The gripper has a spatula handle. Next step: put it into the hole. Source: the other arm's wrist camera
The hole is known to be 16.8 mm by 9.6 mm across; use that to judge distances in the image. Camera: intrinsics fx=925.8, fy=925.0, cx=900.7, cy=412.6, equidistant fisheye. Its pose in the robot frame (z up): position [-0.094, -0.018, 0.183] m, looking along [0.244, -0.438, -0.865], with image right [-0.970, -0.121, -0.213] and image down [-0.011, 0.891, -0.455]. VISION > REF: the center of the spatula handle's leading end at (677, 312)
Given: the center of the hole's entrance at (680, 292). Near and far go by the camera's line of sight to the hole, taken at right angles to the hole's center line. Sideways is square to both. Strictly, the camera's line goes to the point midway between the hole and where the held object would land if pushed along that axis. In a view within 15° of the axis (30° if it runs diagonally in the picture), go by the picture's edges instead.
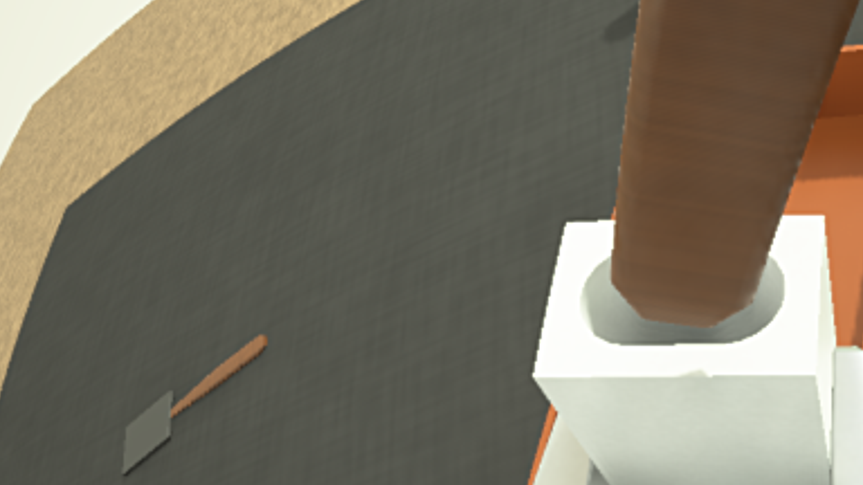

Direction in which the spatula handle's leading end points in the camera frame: [-0.31, 0.43, 0.85]
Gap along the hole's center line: 3.6 mm
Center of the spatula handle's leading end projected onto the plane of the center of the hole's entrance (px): (686, 338)
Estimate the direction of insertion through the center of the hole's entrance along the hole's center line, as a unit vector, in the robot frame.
[0.22, 0.00, -0.97]
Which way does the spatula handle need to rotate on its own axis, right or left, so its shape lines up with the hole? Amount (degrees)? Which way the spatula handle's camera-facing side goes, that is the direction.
0 deg
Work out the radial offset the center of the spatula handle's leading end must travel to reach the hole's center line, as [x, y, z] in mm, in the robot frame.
[1.5, -4.1, 0.3]
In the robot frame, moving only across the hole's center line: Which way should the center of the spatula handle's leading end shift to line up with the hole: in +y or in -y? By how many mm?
-y, 4.1 mm
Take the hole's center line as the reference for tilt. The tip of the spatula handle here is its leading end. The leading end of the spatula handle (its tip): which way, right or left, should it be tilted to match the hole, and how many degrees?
Right, 16°
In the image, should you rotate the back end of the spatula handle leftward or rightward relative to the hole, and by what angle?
Leftward, 16°
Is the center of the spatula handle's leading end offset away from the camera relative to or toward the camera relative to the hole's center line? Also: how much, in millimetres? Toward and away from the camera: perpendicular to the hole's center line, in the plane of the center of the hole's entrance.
Toward, 4.3 mm
